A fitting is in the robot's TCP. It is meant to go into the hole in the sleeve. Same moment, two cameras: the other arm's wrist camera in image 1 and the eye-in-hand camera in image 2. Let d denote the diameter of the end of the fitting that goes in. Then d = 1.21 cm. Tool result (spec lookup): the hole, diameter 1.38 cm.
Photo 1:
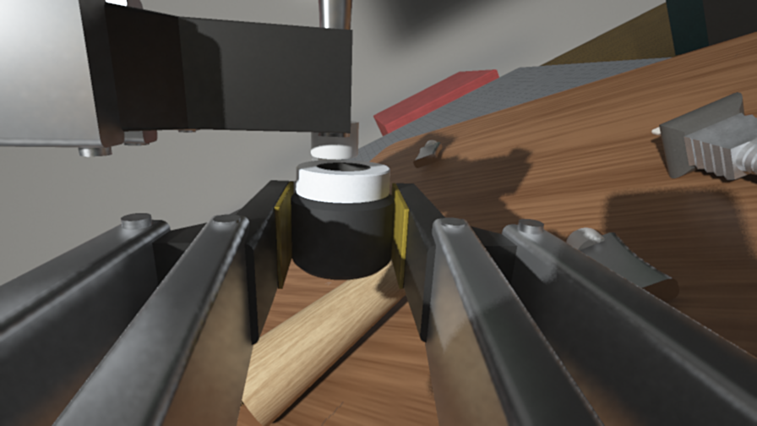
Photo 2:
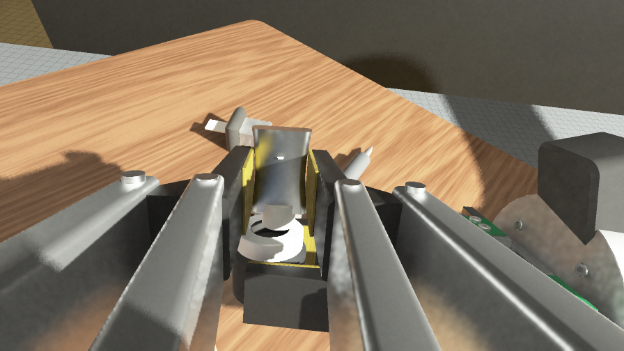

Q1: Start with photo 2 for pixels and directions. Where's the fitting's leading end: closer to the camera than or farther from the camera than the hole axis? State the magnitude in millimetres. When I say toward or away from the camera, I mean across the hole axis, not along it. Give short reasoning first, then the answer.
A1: Photo 2: tip at (278, 223), hole at (270, 227)
Photo 1: tip at (334, 155), hole at (343, 166)
Let g be the gap along the axis, d the offset away from photo 2's camera, and s the offset to the right in photo 2
s ≈ 2.9 mm
In photo 2 it looks 1.7 mm out along the axis: 0.88 g + 0.47 d - 0.01 s = 1.7
In photo 1 it looks -2.4 mm across the axis (right is positive): 1.0 d + 0.07 s = -2.4
Solving: g = 3.4 mm, d = -2.6 mm
So: 2.6 mm closer
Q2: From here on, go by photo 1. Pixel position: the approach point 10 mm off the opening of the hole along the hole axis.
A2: (344, 128)
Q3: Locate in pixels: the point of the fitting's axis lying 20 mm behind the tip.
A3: (335, 73)
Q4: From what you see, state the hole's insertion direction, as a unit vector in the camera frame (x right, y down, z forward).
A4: [-0.04, 0.96, 0.28]
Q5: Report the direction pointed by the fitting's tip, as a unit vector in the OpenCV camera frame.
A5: [-0.04, 0.96, 0.28]
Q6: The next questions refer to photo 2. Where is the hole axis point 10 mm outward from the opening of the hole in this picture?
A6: (271, 203)
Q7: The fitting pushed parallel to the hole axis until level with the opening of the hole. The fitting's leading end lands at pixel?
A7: (278, 231)
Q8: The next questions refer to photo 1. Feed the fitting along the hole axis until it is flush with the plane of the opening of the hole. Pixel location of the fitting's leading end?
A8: (334, 168)
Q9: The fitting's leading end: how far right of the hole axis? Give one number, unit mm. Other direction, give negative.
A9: -2.4
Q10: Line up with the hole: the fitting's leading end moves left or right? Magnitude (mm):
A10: 2.4 mm right
